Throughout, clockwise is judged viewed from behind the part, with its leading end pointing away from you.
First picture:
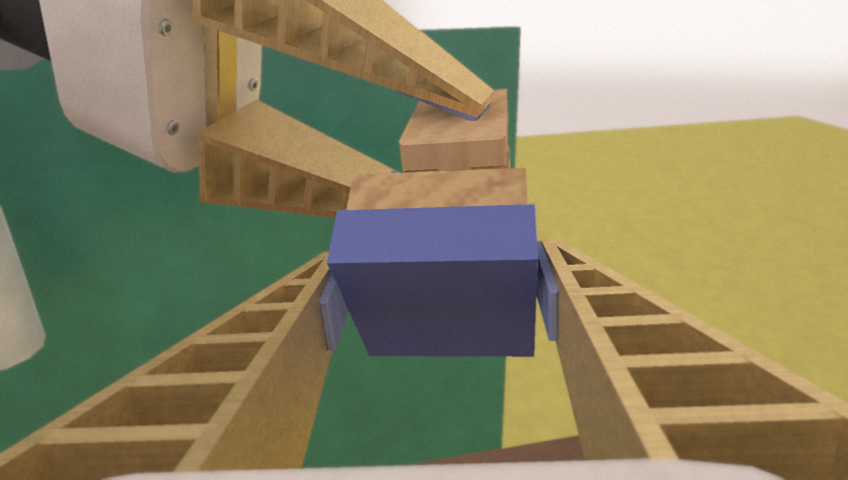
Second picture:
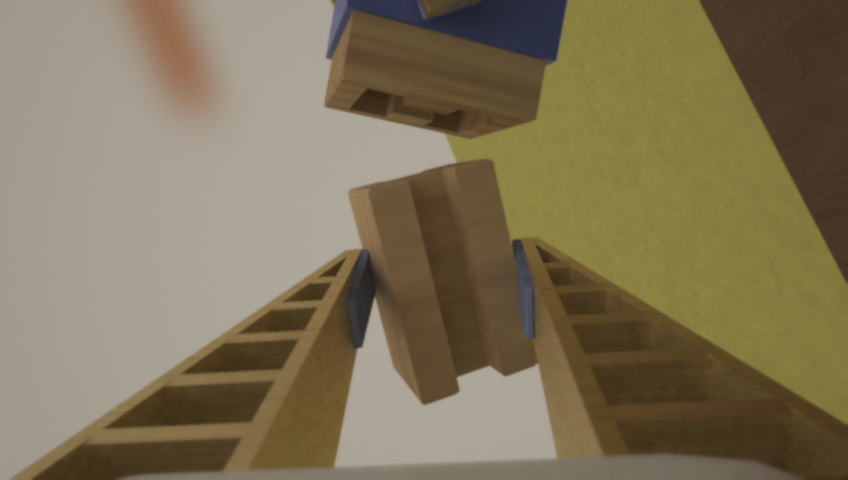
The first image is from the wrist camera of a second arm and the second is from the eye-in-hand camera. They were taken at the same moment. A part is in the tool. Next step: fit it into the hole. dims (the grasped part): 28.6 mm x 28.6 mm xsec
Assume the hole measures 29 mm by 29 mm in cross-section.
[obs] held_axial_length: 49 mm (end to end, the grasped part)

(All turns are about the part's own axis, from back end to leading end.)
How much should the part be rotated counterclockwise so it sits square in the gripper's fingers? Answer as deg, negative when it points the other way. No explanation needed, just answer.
20
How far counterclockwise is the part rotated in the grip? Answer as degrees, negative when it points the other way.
-20
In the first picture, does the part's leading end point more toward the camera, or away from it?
Toward
